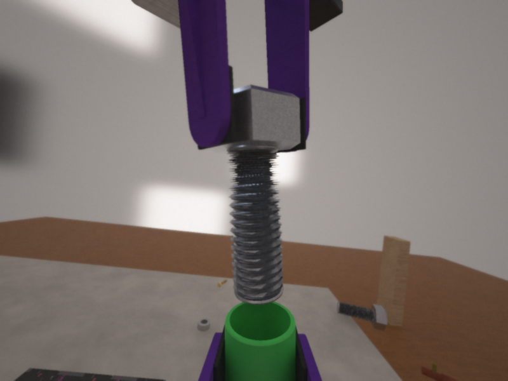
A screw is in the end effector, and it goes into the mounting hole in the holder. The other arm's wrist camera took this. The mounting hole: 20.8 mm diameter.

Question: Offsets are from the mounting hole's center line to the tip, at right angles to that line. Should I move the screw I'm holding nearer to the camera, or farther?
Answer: I should move it nearer.

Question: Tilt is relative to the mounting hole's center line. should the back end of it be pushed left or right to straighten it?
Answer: right

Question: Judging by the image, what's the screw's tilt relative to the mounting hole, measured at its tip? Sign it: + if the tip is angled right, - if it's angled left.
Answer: 2°

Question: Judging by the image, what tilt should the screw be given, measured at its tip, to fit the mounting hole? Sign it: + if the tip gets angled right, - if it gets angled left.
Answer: -2°

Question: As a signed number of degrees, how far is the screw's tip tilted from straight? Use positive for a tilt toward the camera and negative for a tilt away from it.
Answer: -4°

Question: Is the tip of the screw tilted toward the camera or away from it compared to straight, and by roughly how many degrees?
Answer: Away from the camera, 4°
